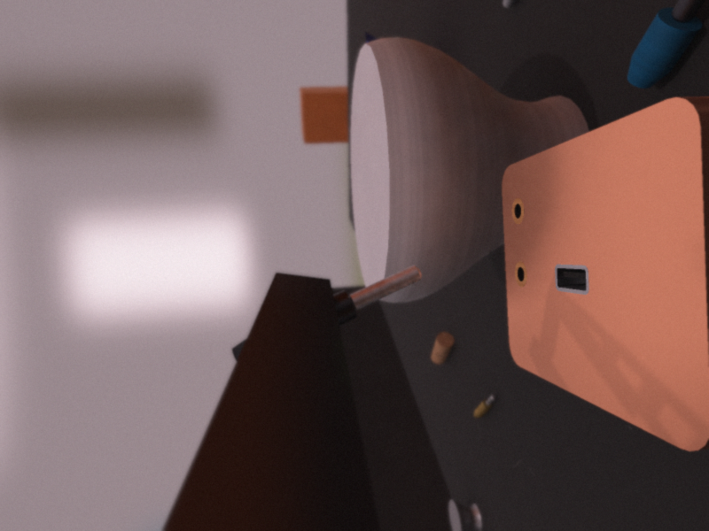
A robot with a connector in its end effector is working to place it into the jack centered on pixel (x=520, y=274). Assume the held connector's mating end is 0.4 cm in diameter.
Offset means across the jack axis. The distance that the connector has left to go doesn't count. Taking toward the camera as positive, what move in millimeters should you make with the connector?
-28 mm
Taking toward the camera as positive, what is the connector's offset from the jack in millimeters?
28 mm
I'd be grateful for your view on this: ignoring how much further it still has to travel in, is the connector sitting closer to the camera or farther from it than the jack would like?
closer
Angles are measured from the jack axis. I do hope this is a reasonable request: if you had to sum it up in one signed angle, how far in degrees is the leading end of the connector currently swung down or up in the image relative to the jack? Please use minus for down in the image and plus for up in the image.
+21°
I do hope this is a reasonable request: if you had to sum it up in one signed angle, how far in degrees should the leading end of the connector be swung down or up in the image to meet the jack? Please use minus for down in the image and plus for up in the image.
-21°
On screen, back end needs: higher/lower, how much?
Higher, 21°
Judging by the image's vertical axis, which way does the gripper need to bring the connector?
Down
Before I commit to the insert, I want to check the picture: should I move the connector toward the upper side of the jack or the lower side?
Move it toward the lower side in the picture.
